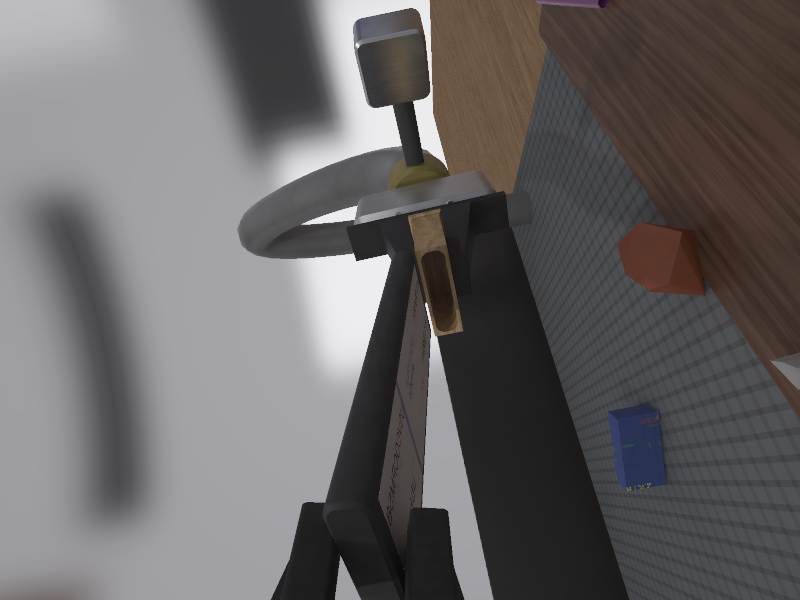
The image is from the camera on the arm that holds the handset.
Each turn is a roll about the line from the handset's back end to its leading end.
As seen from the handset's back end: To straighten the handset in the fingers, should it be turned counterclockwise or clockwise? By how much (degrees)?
clockwise, 17°
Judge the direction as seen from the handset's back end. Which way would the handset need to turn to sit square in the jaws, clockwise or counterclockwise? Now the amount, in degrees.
clockwise, 17°
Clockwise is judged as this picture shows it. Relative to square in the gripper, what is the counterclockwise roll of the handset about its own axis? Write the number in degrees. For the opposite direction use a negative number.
17
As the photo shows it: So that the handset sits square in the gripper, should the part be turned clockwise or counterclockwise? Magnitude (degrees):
clockwise, 17°
